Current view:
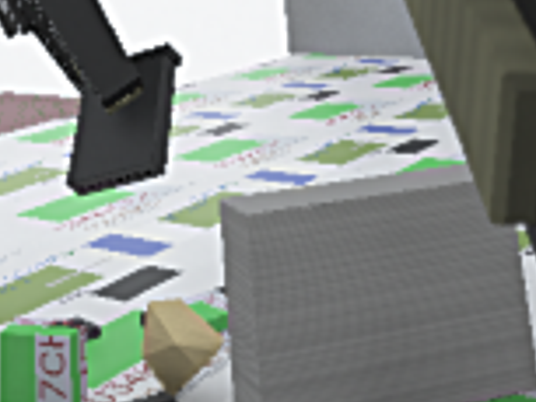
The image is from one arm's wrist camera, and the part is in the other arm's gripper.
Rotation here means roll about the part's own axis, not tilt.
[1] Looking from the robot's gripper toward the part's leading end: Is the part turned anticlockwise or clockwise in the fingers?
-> clockwise
